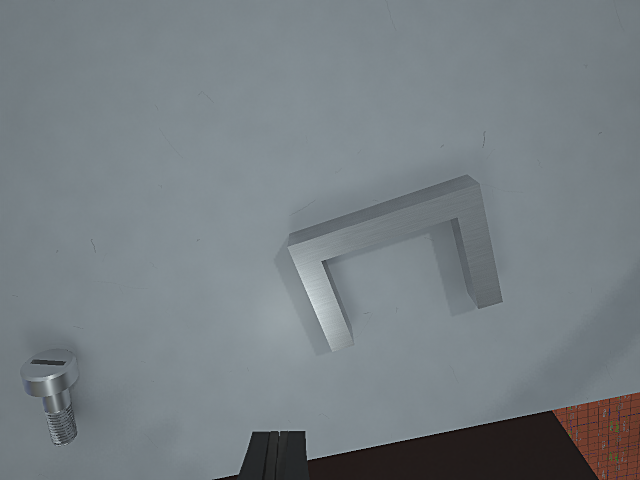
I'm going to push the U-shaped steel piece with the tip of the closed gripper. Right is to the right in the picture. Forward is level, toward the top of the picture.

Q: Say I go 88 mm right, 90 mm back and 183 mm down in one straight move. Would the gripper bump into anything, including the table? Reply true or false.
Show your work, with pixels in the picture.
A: Path of the gripper's tip: (280, 444) to (415, 320)
Height above the table: 201 mm to 18 mm
Nothing is in the way.
Answer: false
